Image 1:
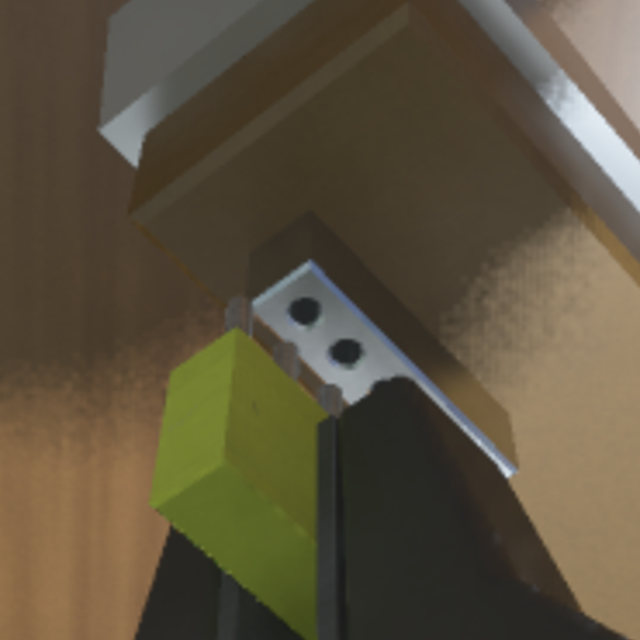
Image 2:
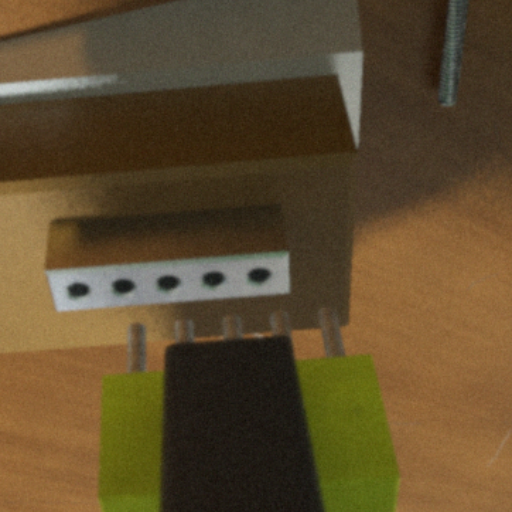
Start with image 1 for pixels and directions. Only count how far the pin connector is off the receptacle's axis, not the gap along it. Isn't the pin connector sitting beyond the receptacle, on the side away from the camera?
No
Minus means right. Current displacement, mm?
4.4 mm
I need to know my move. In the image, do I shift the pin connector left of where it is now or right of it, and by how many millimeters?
Right of it, 4.4 mm
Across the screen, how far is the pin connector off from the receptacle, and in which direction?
4.4 mm to the left
